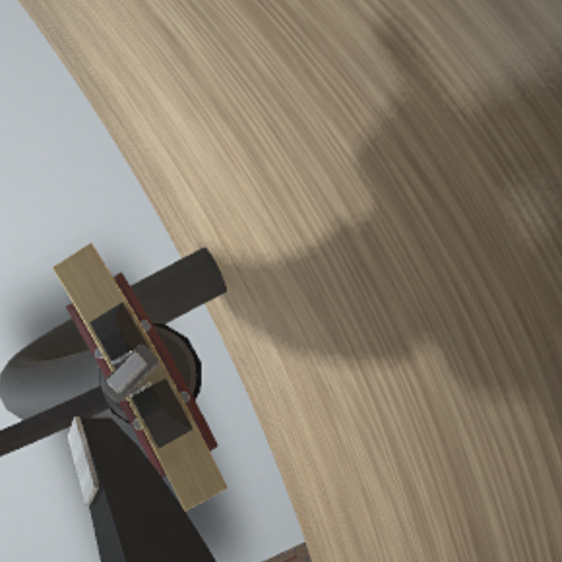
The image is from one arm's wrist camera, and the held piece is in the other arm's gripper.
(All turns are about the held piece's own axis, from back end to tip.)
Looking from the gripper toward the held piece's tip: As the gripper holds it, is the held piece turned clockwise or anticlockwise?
clockwise

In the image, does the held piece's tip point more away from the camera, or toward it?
toward
